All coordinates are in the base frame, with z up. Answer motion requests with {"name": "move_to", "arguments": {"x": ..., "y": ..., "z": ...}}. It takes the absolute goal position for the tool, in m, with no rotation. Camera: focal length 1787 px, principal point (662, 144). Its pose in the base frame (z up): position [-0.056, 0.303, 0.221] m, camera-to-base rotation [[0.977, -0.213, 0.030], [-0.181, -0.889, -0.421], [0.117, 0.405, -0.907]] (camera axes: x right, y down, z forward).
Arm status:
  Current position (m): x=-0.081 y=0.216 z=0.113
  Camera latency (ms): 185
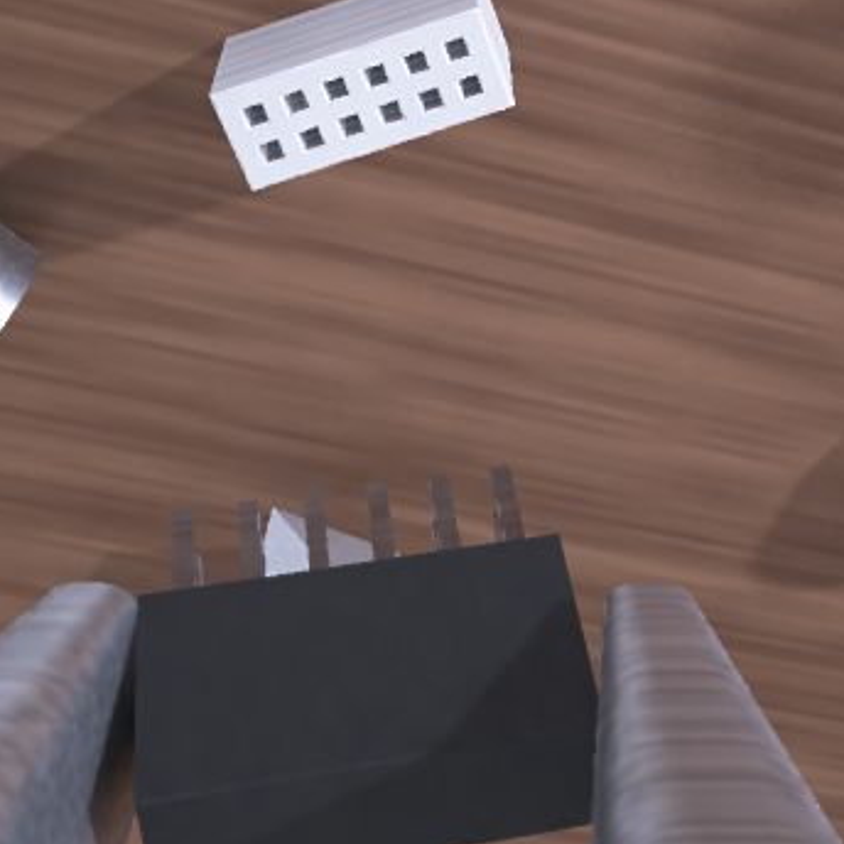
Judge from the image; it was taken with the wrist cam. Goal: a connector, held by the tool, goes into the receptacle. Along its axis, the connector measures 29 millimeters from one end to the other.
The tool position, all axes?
x=-0.081 y=0.216 z=0.113

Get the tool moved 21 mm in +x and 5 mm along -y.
{"name": "move_to", "arguments": {"x": -0.060, "y": 0.211, "z": 0.113}}
